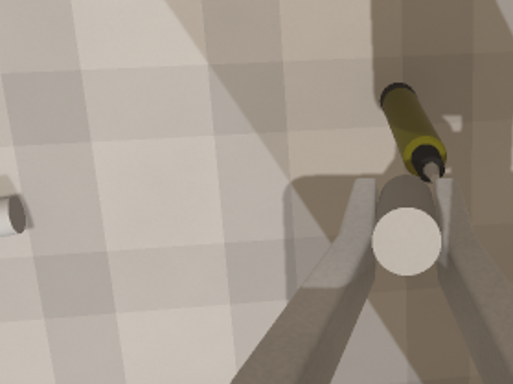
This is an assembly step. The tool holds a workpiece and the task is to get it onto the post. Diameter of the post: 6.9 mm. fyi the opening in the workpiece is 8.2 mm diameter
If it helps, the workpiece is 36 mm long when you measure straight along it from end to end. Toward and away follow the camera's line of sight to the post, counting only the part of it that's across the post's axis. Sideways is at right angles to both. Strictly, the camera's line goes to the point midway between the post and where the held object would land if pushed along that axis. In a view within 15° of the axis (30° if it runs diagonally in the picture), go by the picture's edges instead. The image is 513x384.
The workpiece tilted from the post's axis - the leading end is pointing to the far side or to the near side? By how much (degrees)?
14 degrees to the far side
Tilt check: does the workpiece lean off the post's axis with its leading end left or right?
Right
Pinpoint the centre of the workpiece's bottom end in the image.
[405, 201]
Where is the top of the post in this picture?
[435, 178]
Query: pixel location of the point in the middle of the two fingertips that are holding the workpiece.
[406, 203]
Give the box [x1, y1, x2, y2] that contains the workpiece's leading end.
[379, 174, 432, 227]
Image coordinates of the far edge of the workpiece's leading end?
[415, 225]
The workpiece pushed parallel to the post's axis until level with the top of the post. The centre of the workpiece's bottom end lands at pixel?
[398, 180]
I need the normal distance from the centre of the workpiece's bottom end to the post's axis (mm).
8
